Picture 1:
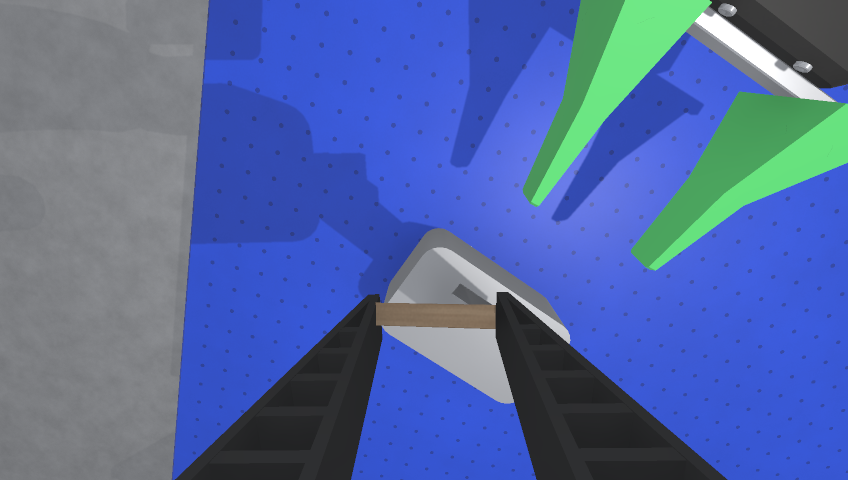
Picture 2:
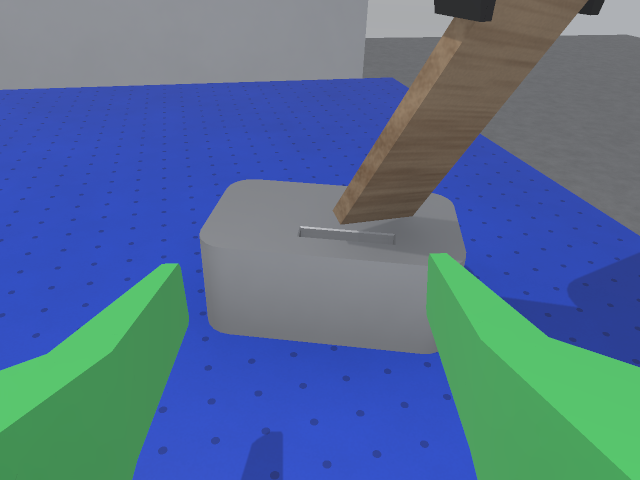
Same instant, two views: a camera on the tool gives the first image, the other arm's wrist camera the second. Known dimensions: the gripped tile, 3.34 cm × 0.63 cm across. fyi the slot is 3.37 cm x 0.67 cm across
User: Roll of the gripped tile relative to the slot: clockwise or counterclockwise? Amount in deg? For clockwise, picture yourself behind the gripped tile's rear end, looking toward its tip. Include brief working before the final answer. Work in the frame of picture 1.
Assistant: Across its tip, its midline runs from (463, 316) to (463, 304)
Matched to the slot, that would run from (459, 315) to (467, 305)
So it's rolled about 36° counterclockwise
Answer: counterclockwise, 36°
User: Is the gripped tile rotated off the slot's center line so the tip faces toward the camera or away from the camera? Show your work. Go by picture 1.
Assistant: Tip at (463, 310)
50 mm back along its center line: (451, 312)
If it were straight, that would be at (474, 371)
The difference has a component of 53.8 px toward the camera
At about 2.36 px/mm, that's 53.8 / 2.36 = 22.8 mm
Its rear end leans asin(22.8 / 50) = 27° that way, so its tip points away from the camera
Answer: away
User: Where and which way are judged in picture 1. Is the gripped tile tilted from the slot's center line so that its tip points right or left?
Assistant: right
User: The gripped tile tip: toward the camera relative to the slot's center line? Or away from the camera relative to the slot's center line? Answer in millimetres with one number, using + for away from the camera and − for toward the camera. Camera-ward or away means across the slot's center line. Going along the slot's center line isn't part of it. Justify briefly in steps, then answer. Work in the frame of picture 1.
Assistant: Picture 1: tip at (463, 310), slot at (482, 306)
Picture 2: tip at (373, 213), slot at (346, 235)
Let g be the gap along the axis, d the offset away from picture 1's camera, and s the offset to the right in picture 1
s ≈ -9.8 mm
In picture 1 it looks -0.4 mm out along the axis: 0.45 g + 0.89 d + 0.05 s = -0.4
In picture 2 it looks 8.3 mm out along the axis: 0.86 g + 0.34 d - 0.37 s = 8.3
Solving: g = 6.7 mm, d = -3.3 mm
Answer: -3.3
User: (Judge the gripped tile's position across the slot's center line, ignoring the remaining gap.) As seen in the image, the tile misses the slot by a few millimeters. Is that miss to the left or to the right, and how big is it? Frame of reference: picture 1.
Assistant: To the left, 9.8 mm
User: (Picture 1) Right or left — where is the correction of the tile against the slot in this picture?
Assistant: Right
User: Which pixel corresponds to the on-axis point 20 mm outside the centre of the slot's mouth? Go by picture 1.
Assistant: (487, 325)
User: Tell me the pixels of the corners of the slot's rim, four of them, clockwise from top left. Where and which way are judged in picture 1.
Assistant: (460, 284), (512, 318), (504, 328), (452, 294)
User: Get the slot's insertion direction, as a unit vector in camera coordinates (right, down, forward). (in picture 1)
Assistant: [0.02, -0.28, 0.96]
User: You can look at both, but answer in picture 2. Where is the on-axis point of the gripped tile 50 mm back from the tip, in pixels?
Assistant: (454, 103)
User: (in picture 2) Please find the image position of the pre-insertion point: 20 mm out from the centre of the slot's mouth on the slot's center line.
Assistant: (350, 184)
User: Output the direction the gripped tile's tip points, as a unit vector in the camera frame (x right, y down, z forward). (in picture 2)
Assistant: [-0.38, 0.60, 0.71]
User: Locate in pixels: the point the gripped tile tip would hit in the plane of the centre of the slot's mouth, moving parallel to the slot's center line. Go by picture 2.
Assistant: (372, 230)
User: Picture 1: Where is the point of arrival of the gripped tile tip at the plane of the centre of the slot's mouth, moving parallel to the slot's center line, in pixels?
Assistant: (462, 304)
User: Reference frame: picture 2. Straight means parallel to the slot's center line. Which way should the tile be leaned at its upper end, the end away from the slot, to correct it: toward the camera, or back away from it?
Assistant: Back away from it
